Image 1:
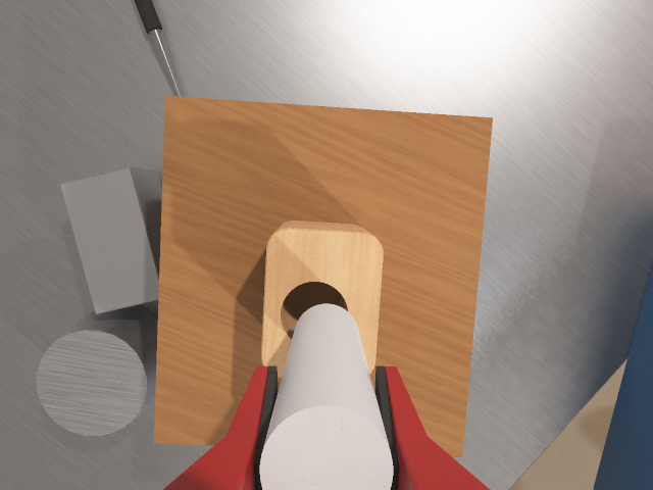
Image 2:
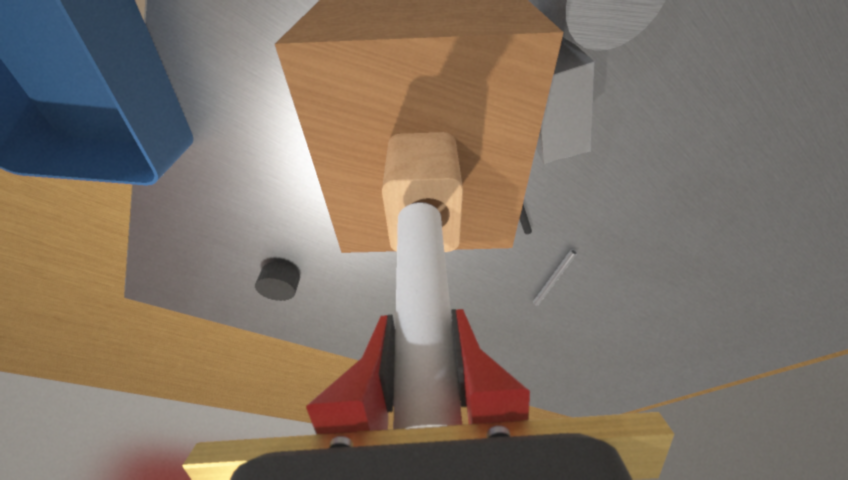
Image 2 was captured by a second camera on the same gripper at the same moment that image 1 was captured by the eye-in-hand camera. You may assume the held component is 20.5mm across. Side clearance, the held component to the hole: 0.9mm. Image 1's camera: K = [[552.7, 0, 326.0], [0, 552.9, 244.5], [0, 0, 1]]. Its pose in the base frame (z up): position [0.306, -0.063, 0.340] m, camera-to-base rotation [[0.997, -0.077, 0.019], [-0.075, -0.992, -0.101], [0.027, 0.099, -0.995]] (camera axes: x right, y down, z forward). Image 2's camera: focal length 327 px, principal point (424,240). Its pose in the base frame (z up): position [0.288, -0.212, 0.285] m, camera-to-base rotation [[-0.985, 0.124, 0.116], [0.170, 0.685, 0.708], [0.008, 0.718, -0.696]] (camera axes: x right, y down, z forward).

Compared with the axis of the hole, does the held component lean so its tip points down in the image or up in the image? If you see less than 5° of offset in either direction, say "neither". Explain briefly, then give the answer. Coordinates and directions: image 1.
Tip at (326,335)
50 mm back along its center line: (326,385)
If it were straight, that would be at (332,392)
The difference has a component of 7.1 px up in the image
At about 4.28 px/mm, that's 7.1 / 4.28 = 1.7 mm
Its tail end leans asin(1.7 / 50) = 2° that way, so its tip points down in the image
Answer: neither
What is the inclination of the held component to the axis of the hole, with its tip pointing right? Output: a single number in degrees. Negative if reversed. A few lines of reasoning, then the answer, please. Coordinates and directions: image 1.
Tip at (326,335)
50 mm back along its center line: (326,385)
If it were straight, that would be at (332,392)
The difference has a component of 5.9 px left
At about 4.41 px/mm, that's 5.9 / 4.41 = 1.3 mm
Its tail end leans asin(1.3 / 50) = 1° that way, so its tip points right
Answer: 1
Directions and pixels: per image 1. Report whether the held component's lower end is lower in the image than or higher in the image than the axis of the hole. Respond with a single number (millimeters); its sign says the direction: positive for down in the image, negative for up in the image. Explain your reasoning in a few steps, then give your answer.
Tip at (326,335), hole at (314,315)
Gap along the axis ≈ 6.8 mm
Pushed straight in, it lands at (325,329)
Its miss has a component of 14.8 px down in the image
Scale that way ≈ 2.99 px/mm
Offset = 14.8 / 2.99 = 4.9 mm
Answer: 4.9
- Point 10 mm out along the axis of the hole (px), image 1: (314,322)
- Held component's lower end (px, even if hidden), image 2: (419,217)
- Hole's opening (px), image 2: (427,215)
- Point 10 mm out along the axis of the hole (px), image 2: (428,229)
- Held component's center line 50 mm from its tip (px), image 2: (423,310)
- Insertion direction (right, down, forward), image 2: [-0.01, -0.72, 0.70]
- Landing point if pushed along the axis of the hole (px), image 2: (419,208)
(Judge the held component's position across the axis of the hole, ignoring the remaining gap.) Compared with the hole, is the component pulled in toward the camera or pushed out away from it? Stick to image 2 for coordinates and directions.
Pulled in
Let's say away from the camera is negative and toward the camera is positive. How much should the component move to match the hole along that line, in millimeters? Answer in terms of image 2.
-4.6 mm
